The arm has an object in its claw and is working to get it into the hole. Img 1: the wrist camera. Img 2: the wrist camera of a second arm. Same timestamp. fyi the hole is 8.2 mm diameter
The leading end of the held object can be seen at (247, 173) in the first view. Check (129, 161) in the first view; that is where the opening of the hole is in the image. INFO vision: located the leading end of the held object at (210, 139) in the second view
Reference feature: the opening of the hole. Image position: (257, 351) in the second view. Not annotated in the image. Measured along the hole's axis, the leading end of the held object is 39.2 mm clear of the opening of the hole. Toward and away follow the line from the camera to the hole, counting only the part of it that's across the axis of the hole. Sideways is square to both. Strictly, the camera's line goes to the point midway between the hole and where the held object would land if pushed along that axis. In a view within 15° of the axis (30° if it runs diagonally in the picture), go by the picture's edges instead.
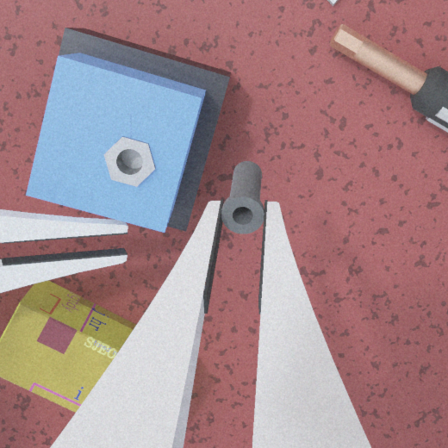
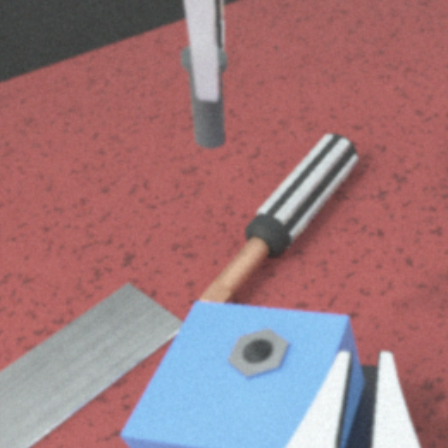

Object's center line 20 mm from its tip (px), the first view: (243, 212)
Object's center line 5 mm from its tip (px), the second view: (209, 121)
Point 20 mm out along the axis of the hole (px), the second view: (235, 296)
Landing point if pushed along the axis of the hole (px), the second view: (253, 257)
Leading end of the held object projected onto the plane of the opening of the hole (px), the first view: (246, 148)

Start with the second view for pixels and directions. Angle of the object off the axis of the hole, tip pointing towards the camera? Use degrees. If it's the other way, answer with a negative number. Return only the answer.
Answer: -9

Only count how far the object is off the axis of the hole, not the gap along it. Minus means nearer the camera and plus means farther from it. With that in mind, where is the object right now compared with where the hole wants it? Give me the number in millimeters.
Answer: +35.6 mm

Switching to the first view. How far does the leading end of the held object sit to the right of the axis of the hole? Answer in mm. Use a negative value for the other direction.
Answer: 36.3

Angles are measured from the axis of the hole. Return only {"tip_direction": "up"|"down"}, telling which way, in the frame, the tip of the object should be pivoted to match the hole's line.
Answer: {"tip_direction": "down"}

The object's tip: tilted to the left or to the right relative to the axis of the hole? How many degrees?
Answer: Right, 4°

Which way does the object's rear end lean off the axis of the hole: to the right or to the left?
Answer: Left
